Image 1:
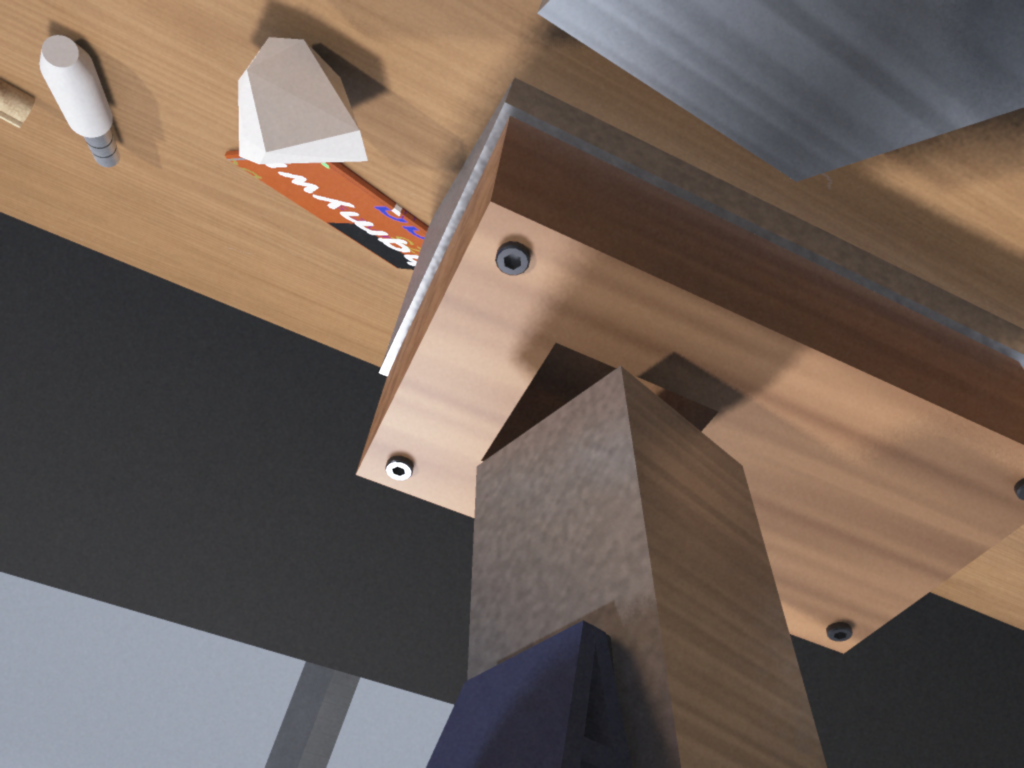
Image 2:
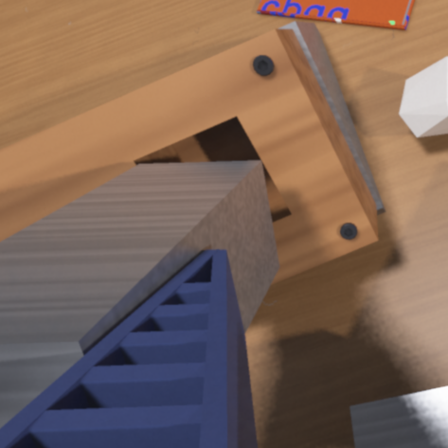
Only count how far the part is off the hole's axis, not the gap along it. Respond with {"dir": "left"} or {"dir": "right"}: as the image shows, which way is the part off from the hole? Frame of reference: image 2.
{"dir": "right"}
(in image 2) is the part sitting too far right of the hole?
yes
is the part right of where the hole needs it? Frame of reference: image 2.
yes
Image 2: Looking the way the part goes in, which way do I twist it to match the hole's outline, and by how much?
Counterclockwise, 20.2°
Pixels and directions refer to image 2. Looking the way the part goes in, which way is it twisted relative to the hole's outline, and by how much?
Clockwise, 20.2°
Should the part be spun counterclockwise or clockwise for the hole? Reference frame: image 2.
Counterclockwise
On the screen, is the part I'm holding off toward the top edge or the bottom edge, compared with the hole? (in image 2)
bottom
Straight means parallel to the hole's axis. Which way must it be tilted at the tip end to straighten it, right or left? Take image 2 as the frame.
left
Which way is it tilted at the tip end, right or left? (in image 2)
right
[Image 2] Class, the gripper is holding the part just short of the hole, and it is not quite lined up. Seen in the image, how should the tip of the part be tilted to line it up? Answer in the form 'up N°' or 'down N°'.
down 1.8°
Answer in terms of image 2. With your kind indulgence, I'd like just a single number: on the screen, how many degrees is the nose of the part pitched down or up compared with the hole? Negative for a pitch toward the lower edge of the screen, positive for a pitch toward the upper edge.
+1.8°
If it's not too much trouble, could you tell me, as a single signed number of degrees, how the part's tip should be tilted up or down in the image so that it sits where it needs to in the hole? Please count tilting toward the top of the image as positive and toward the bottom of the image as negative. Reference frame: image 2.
-1.8°
